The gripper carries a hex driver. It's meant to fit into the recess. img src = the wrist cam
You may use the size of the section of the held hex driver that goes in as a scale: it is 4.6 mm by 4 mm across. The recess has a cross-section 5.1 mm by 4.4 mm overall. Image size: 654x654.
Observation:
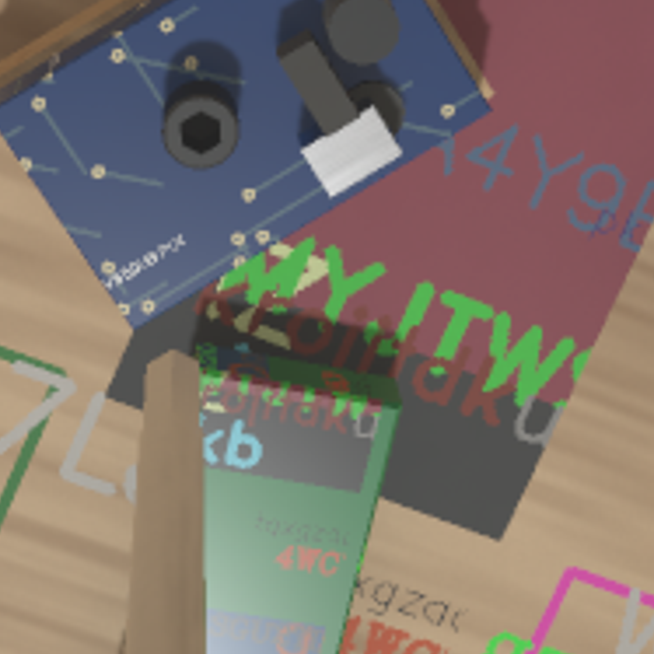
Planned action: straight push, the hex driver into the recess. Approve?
No. Tilt the hex driver's rear end 2.1 degrees towards the camera, pivoting on its tip. Move the hex driver 2.9 mm right. Then slide it straight in.
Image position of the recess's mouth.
[200, 133]
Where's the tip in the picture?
[173, 375]
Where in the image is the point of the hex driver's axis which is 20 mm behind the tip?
[169, 517]
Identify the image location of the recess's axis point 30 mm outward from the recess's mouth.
[205, 225]
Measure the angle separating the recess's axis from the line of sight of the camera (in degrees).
16.7
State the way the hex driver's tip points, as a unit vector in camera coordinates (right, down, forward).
[-0.10, -0.20, 0.97]
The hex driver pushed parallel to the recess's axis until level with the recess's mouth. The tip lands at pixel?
[174, 129]
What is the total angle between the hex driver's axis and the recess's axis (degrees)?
2.2
